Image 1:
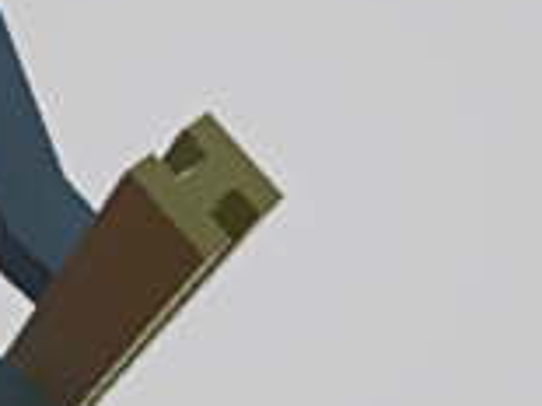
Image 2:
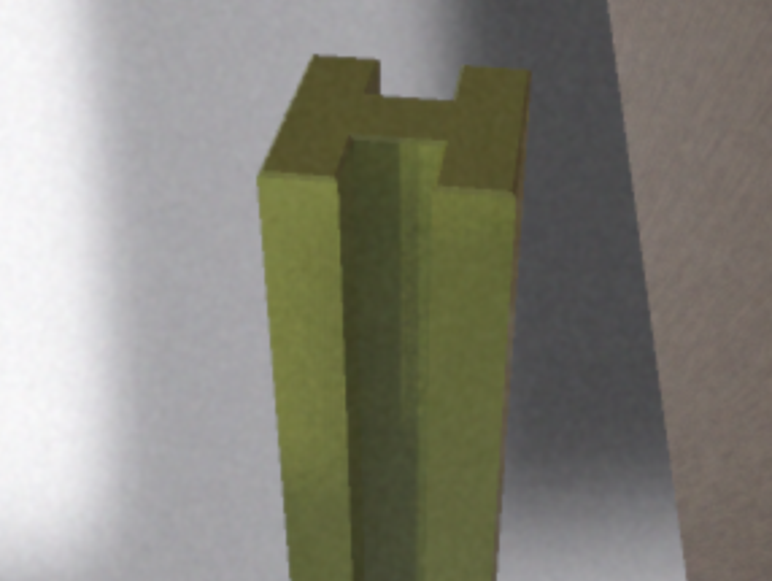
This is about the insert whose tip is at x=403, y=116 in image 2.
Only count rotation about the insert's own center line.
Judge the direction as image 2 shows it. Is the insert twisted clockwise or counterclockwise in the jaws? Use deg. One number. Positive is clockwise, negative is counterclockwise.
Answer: 8

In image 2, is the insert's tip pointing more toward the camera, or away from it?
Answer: toward

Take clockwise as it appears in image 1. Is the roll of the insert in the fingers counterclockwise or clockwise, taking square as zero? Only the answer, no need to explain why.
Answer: clockwise

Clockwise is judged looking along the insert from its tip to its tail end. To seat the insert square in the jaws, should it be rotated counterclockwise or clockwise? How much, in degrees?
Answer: counterclockwise, 8°
